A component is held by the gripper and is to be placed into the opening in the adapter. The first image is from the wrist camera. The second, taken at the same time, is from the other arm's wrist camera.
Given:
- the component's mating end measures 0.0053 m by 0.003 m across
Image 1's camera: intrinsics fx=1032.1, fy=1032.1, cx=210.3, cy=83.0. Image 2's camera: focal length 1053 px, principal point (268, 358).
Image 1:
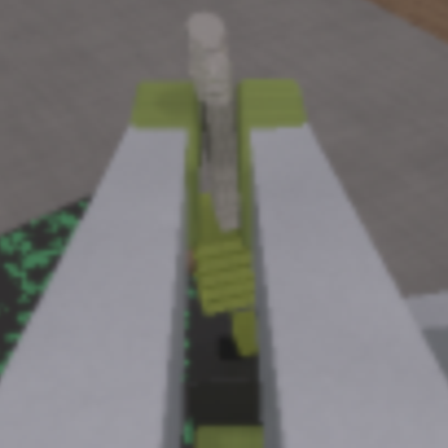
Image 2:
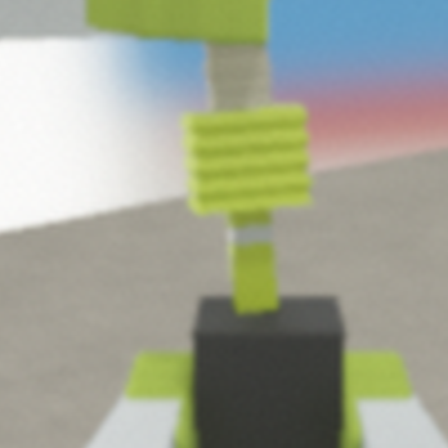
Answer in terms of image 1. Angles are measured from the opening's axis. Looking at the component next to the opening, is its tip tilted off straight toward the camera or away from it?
Its tip is tilted off away from the camera.

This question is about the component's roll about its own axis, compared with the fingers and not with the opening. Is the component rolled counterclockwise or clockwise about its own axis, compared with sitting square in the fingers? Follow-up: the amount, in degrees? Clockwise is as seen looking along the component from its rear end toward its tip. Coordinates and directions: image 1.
Hard to tell from this view: probably between 3 degrees clockwise and 28 degrees counterclockwise. A closer look or another angle would help.

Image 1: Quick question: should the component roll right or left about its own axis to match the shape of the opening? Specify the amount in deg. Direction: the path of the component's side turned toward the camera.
Unclear from this view: somewhere between 26 degrees left and 5 degrees right. I'd look again from closer, or from another side.

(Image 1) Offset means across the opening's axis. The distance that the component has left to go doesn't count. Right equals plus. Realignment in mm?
-2.6 mm

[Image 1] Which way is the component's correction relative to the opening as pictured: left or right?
Left

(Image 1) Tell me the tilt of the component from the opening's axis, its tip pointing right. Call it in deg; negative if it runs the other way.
3

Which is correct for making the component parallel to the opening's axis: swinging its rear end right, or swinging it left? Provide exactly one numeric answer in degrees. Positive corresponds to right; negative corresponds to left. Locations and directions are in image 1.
3
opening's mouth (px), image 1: (230, 347)
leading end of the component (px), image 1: (246, 343)
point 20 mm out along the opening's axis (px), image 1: (223, 237)
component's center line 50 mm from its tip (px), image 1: (209, 57)
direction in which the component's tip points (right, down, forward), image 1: [0.12, 0.88, 0.47]
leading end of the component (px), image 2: (256, 308)
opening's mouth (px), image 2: (257, 307)
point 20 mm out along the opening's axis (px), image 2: (256, 151)
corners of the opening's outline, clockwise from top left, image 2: (234, 304), (280, 304), (280, 311), (233, 311)
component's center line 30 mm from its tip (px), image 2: (236, 63)
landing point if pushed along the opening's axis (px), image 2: (256, 313)
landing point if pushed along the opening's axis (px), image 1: (246, 346)
